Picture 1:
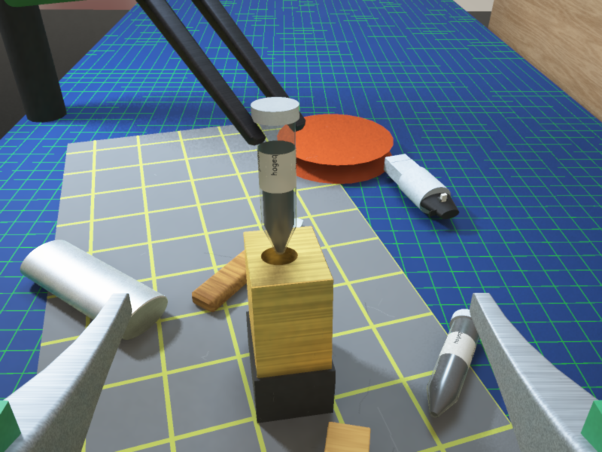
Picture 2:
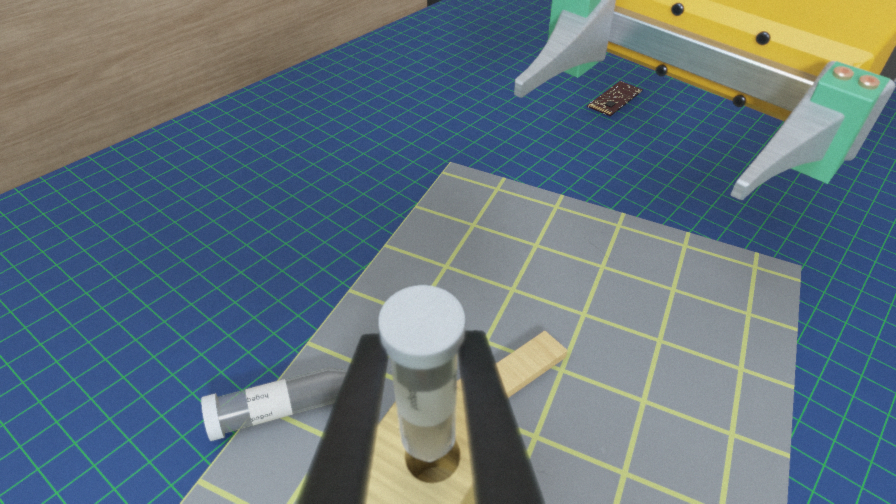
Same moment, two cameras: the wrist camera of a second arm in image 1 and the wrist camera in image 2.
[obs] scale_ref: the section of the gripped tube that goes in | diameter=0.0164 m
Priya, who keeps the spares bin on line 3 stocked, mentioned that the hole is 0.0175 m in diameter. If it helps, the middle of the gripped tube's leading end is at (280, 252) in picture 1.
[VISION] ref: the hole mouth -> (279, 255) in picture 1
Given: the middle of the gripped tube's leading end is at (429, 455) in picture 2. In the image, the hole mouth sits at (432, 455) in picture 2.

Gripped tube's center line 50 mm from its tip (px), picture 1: (276, 153)
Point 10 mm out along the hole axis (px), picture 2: (430, 441)
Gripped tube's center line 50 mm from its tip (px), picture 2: (424, 368)
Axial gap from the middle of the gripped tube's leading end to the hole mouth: 1.2 mm
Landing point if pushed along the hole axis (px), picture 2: (429, 457)
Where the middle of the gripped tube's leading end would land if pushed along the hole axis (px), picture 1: (280, 254)

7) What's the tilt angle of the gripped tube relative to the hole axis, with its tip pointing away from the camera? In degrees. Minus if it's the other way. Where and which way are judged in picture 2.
-2

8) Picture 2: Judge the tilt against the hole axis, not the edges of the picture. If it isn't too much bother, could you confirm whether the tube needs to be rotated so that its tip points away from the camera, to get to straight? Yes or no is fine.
Yes

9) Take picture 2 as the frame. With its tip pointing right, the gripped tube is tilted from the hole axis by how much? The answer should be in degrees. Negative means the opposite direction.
-2

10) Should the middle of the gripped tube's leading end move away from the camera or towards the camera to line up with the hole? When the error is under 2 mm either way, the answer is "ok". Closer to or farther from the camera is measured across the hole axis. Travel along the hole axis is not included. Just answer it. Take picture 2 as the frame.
ok

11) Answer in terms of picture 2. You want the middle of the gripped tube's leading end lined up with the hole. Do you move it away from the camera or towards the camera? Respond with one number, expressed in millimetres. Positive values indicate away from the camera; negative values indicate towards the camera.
0.4

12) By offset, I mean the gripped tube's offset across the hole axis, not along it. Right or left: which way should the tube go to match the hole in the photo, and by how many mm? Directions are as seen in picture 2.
Right, 1.0 mm
